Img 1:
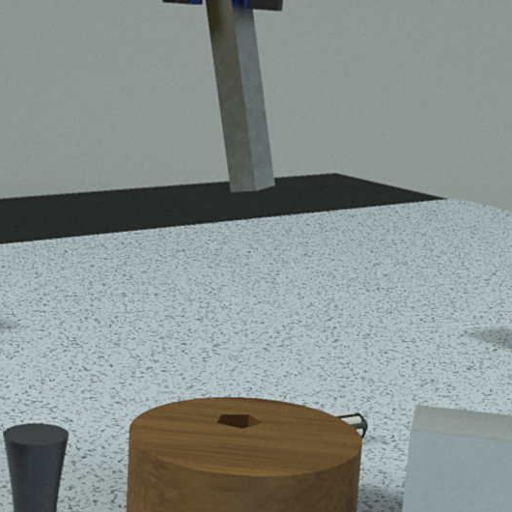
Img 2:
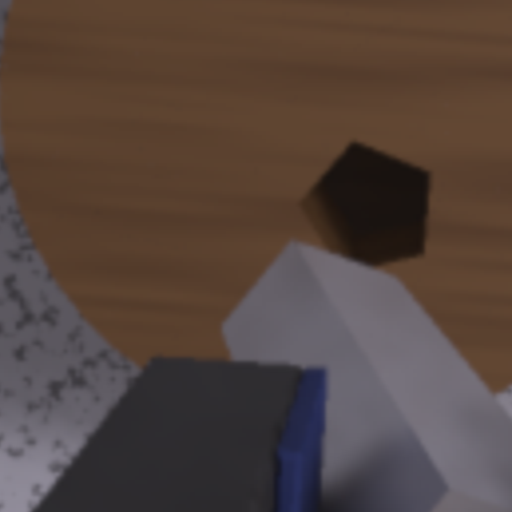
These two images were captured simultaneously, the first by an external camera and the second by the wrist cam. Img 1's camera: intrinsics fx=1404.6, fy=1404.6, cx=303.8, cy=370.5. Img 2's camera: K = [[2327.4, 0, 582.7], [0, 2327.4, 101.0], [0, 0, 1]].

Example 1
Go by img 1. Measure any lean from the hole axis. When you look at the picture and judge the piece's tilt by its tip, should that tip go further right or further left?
The tip should go further left.
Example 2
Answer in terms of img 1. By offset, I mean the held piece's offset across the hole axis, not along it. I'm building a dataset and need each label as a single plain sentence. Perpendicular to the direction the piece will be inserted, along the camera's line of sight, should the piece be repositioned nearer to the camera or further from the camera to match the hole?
It should be repositioned further from the camera.
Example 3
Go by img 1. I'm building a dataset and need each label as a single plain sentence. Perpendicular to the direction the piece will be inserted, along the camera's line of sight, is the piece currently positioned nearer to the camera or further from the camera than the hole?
It is positioned nearer to the camera.
